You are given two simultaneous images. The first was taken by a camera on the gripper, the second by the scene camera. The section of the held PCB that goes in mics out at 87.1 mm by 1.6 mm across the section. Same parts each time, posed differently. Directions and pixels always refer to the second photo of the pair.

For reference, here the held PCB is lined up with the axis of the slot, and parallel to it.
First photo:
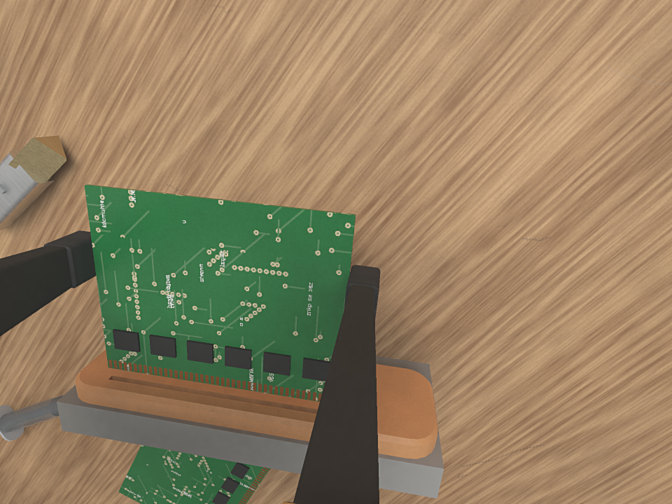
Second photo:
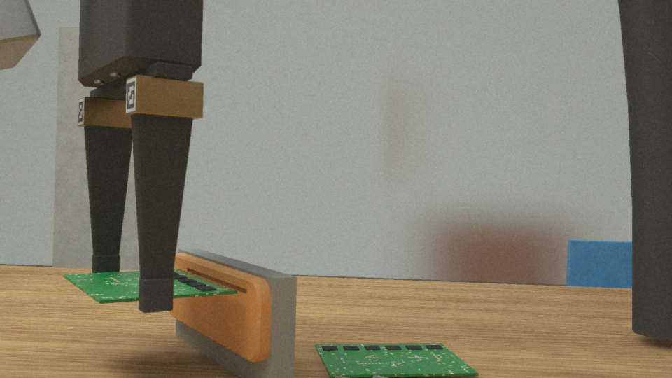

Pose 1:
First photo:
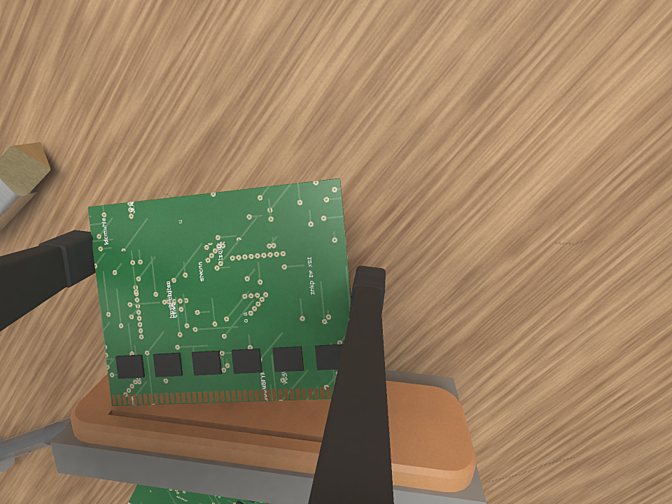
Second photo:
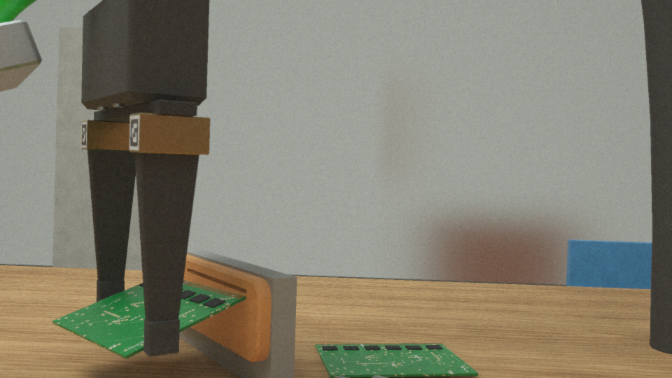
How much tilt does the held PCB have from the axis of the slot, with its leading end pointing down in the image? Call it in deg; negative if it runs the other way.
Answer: -19

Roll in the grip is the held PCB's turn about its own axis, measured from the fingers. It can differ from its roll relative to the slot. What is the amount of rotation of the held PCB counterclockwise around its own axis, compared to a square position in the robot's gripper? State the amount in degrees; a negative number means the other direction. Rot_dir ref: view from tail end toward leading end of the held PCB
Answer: -2

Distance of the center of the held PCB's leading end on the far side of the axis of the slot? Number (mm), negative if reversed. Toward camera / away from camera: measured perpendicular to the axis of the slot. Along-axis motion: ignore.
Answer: -1

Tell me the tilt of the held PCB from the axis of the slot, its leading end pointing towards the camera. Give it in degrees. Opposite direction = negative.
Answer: -8
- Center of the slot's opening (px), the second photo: (214, 279)
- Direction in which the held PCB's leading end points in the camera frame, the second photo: [0.70, -0.28, 0.66]

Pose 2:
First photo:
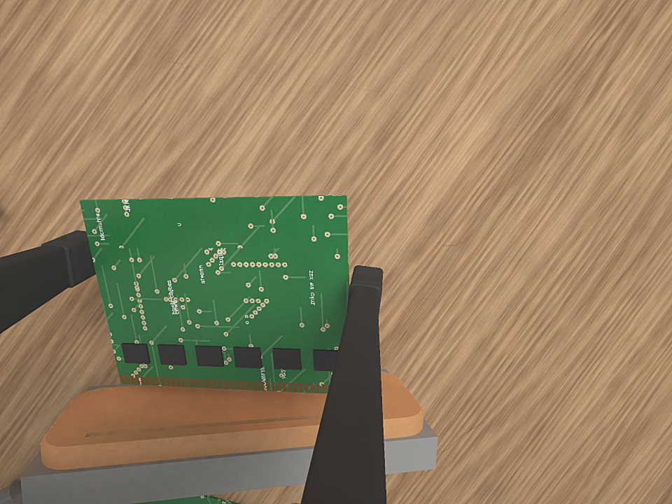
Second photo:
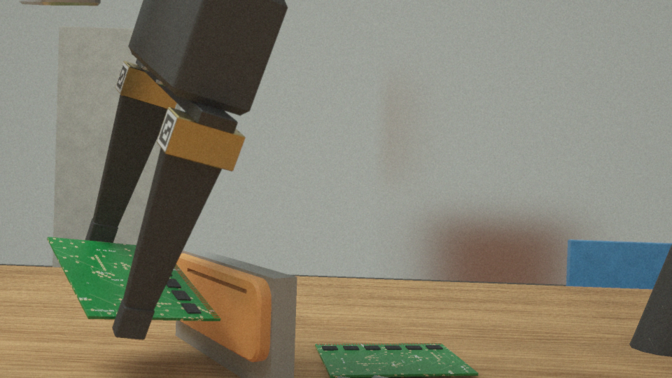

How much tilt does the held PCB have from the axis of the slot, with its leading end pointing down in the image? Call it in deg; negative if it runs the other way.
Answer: 6

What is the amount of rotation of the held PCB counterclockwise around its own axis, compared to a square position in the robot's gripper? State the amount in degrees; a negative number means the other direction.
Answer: 0

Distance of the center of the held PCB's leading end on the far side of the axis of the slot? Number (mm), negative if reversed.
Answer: 5

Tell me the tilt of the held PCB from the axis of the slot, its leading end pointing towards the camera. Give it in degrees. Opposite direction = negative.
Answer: -7
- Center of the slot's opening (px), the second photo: (214, 279)
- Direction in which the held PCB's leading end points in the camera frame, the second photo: [0.76, 0.14, 0.63]

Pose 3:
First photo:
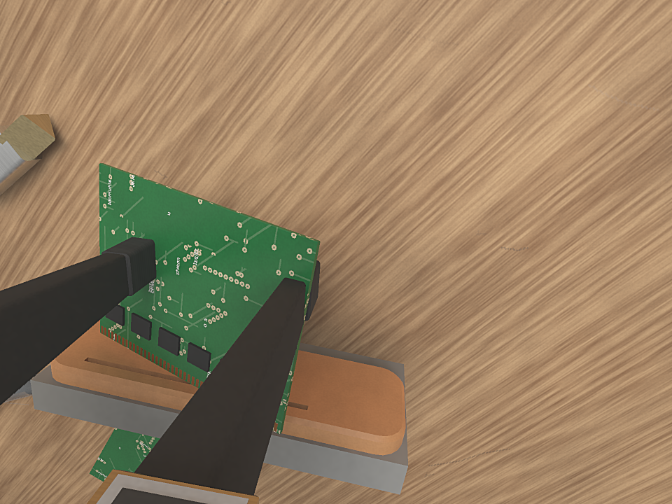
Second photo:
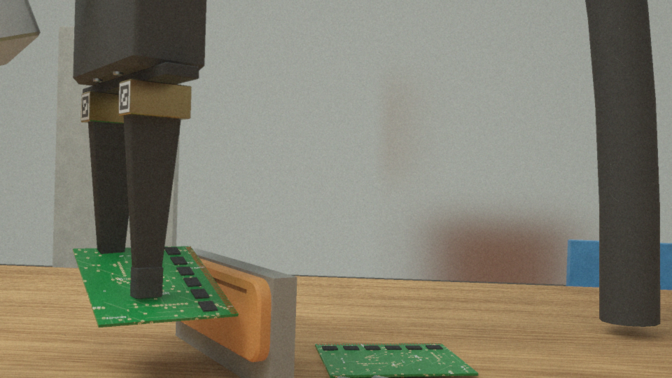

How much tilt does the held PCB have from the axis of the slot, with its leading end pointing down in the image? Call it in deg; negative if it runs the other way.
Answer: 1

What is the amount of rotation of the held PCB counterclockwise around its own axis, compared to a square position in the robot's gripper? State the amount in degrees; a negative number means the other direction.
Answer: -18

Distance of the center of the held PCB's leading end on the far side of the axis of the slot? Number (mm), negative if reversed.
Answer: -4

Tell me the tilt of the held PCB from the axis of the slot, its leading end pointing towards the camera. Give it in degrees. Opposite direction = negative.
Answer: 3
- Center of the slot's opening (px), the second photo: (214, 279)
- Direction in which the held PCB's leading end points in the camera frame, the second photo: [0.86, 0.02, 0.50]

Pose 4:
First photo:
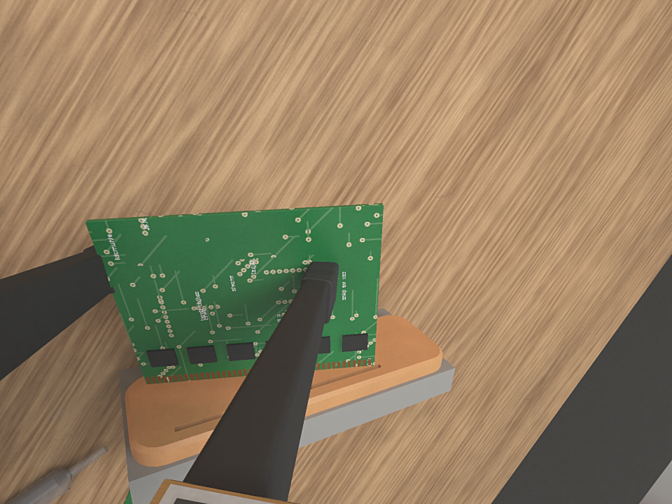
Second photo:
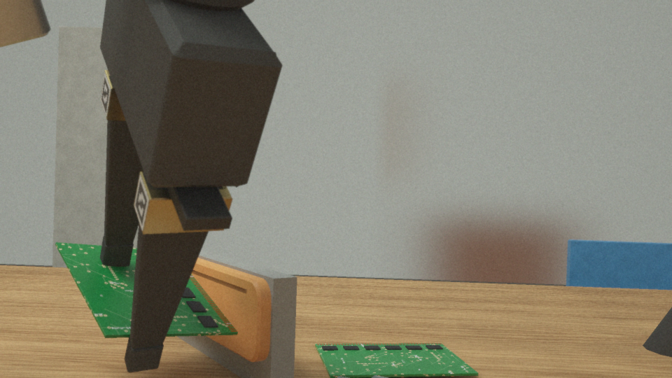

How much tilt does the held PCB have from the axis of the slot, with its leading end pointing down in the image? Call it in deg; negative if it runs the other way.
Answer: 5

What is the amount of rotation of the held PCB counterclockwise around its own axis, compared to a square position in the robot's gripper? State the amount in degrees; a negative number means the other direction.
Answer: 14

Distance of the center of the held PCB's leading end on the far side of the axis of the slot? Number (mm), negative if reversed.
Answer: -9

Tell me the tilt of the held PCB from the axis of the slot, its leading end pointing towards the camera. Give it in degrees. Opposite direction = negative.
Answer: -9
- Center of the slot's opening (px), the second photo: (214, 279)
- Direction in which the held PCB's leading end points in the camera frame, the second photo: [0.74, 0.13, 0.66]

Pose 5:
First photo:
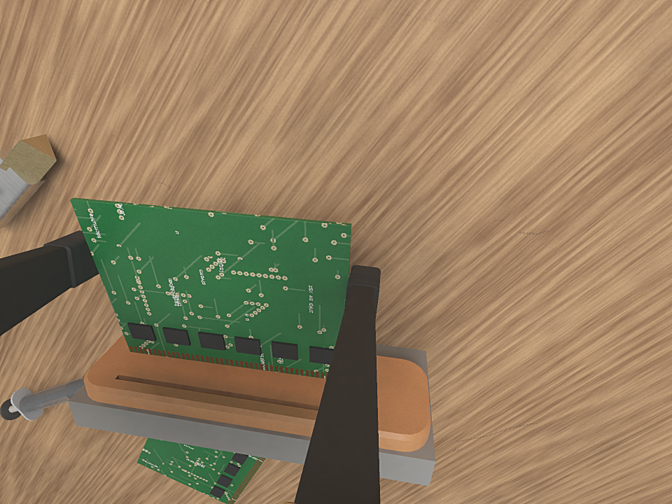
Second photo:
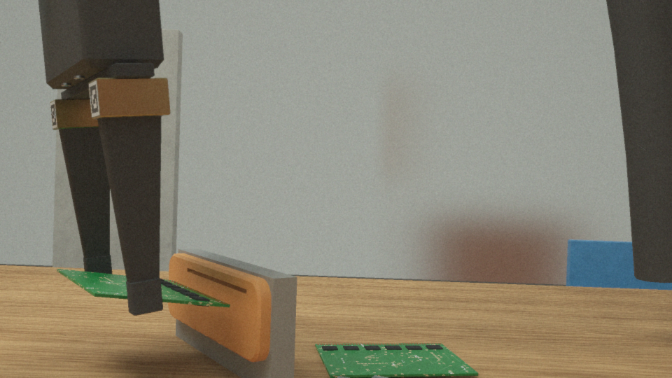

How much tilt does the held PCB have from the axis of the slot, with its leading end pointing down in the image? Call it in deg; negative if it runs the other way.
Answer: 9

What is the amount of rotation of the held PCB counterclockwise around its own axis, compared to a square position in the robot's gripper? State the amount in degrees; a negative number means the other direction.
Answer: 0

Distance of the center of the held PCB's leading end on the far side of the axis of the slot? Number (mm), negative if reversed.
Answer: 4

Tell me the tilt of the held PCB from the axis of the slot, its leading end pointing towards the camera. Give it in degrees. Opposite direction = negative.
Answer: -2
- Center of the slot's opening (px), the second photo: (214, 279)
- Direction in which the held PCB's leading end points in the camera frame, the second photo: [0.81, 0.17, 0.55]
